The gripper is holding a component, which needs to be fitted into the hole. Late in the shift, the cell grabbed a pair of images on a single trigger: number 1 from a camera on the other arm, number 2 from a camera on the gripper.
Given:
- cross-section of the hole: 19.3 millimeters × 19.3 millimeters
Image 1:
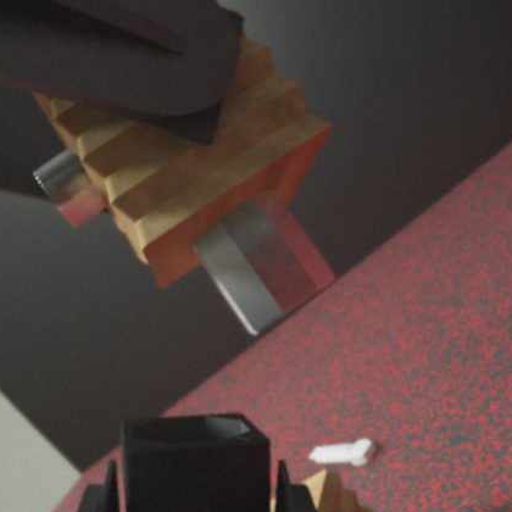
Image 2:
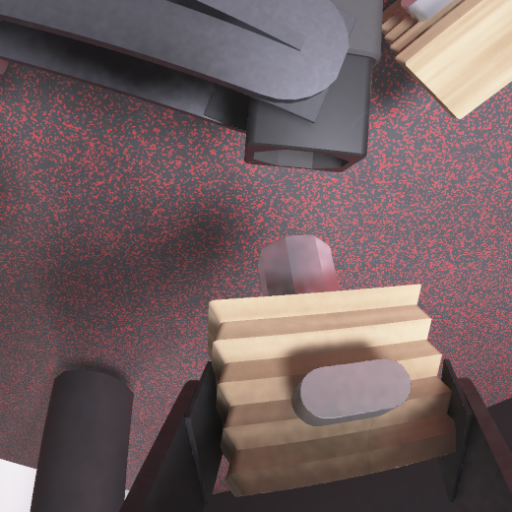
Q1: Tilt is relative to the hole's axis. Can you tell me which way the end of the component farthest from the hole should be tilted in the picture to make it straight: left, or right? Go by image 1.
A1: Right
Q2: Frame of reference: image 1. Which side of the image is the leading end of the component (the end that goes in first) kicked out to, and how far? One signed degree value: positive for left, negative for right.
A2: -33°
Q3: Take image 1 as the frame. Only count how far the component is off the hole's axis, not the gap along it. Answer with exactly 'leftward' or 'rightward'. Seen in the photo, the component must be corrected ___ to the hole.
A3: leftward
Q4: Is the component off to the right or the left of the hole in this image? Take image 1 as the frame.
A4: The right
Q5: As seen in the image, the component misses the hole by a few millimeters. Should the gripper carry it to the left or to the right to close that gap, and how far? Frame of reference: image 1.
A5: To the left, 19 mm
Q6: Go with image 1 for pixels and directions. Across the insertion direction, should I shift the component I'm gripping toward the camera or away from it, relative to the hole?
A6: I should shift it toward the camera.
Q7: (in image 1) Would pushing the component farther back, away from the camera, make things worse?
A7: Yes
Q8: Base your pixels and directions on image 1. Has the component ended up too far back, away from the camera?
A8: Yes
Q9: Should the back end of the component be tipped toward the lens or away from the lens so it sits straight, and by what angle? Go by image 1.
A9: Toward the lens, 4°
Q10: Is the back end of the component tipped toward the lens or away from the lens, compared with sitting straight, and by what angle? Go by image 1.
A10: Away from the lens, 4°
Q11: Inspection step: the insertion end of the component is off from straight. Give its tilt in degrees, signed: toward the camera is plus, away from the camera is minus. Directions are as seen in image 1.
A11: 4°
